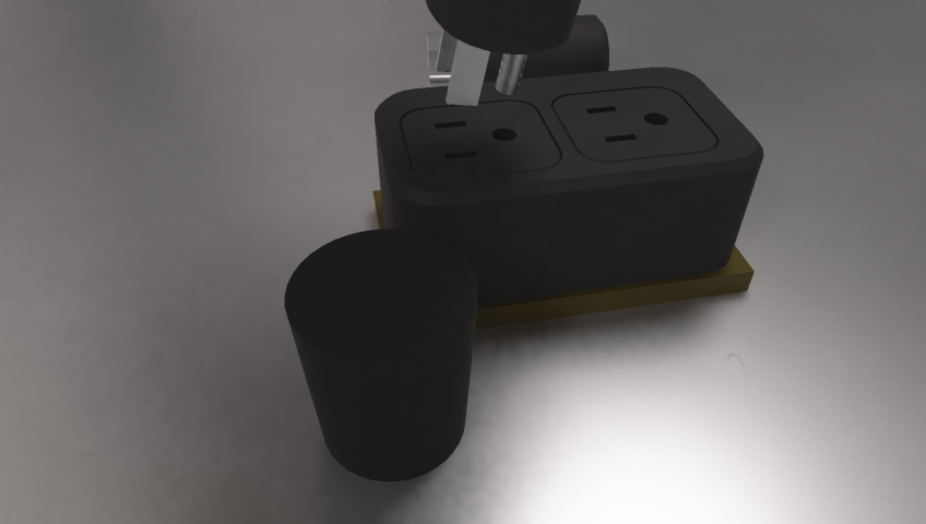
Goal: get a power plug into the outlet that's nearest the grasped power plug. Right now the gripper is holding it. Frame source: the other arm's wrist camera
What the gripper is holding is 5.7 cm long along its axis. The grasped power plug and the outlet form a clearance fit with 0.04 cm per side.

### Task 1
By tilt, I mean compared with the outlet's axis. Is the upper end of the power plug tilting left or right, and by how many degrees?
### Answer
Right, 11 degrees

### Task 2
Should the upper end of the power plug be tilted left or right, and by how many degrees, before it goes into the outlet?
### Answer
Left, 11 degrees

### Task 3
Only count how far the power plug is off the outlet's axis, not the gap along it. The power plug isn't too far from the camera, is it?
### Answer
No, it isn't.

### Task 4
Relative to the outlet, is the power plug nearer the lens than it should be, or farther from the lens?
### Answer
Nearer

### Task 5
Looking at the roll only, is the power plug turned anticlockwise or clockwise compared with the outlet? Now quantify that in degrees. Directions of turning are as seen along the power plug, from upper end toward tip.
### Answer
0°

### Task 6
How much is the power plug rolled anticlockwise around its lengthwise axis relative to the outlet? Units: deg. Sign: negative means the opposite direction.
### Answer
0

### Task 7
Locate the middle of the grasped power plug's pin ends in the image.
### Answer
(479, 89)

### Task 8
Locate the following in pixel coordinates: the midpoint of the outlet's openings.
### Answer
(478, 137)

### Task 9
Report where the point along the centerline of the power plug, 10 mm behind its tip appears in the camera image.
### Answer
(489, 45)

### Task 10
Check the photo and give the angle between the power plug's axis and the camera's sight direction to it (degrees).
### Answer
61

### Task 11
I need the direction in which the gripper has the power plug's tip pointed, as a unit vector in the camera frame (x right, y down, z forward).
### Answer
[-0.19, 0.71, 0.68]

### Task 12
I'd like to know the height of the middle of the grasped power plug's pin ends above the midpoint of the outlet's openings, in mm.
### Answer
12.6

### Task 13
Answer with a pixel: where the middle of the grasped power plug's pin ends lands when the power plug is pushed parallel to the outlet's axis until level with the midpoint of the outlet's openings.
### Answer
(478, 141)

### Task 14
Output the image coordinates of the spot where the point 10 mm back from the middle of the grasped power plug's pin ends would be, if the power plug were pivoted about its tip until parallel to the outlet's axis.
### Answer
(480, 43)
